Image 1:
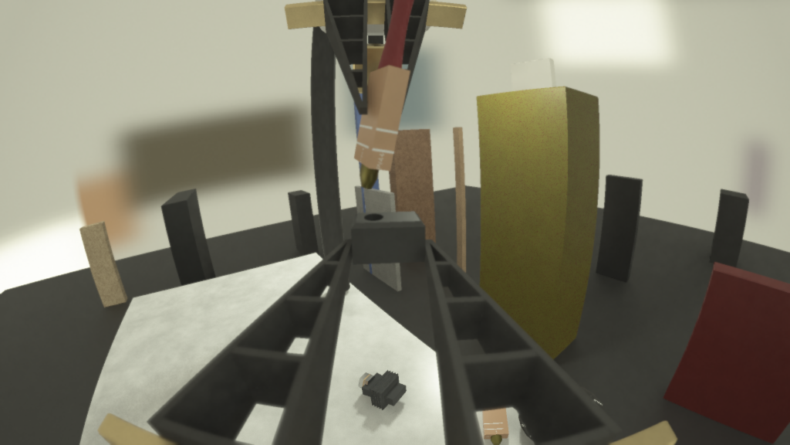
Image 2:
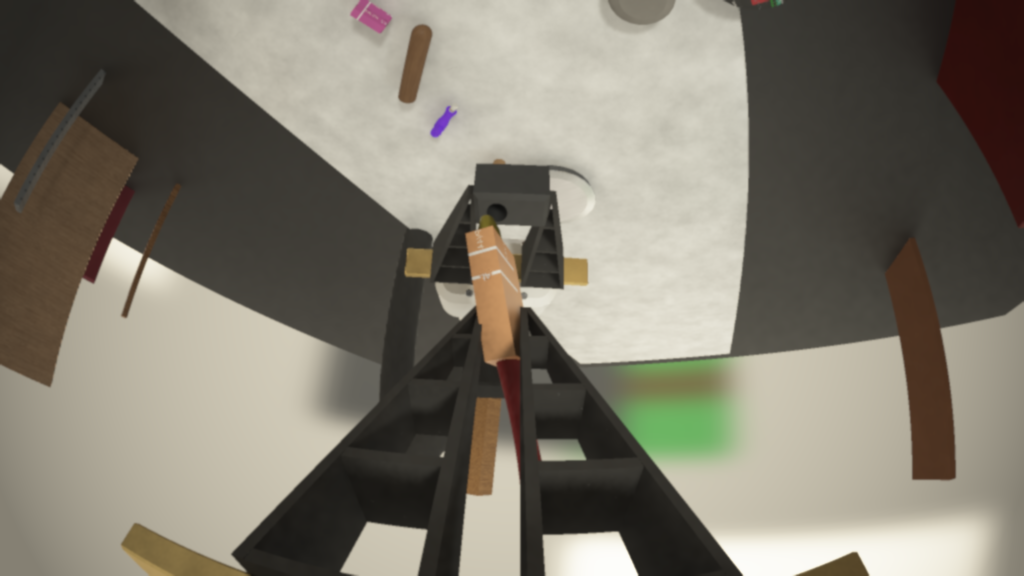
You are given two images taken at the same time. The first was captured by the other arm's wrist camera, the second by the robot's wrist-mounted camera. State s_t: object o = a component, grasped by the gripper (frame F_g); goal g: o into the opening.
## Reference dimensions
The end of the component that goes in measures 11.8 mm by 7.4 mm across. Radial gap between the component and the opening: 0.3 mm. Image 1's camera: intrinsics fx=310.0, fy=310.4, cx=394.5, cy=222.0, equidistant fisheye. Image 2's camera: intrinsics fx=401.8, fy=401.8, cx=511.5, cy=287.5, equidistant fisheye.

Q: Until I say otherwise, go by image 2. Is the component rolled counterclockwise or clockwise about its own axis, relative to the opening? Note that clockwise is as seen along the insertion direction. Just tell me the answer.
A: Counterclockwise
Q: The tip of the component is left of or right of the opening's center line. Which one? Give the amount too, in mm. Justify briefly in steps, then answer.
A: Tip at [487, 220], opening at [497, 212]
Gap along the axis ≈ 10.6 mm
Pushed straight in, it lands at [488, 195]
Its miss has a component of 9.1 px left
Scale that way ≈ 2.71 px/mm
Offset = 9.1 / 2.71 = 3.4 mm
Answer: 3.4 mm left
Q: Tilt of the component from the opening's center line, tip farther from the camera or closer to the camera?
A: Closer
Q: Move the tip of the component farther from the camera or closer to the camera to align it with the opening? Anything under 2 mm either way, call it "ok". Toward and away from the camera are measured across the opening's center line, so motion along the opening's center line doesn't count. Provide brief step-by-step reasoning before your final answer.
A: Image 2: tip at [487, 220], opening at [497, 212]
Image 1: tip at [366, 187], opening at [373, 217]
Let g be the gap along the axis, d the offset away from image 2's camera, and s the offset to the right in image 2
s ≈ -3.4 mm
In image 2 it looks 2.6 mm out along the axis: 0.82 g + 0.57 d + 0.01 s = 2.6
In image 1 it looks 12.9 mm out along the axis: 0.97 g - 0.23 d - 0.01 s = 12.9
Solving: g = 10.7 mm, d = -10.8 mm
Answer: Farther
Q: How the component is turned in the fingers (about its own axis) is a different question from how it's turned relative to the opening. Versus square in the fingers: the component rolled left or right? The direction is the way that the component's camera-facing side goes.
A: Left
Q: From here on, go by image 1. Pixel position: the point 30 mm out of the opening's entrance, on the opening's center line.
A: [371, 141]
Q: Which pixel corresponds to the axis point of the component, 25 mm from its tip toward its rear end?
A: [377, 129]
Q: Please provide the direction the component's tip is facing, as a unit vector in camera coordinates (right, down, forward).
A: [-0.19, 0.94, 0.29]
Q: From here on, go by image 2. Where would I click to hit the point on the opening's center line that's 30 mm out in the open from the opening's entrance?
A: [493, 284]
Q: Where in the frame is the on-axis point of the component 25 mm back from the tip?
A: [498, 287]
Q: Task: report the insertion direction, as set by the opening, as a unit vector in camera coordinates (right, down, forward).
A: [0.03, -0.91, 0.41]
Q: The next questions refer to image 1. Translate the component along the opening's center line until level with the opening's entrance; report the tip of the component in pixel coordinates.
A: [367, 211]
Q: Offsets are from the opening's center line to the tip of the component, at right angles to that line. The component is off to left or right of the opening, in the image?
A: Left
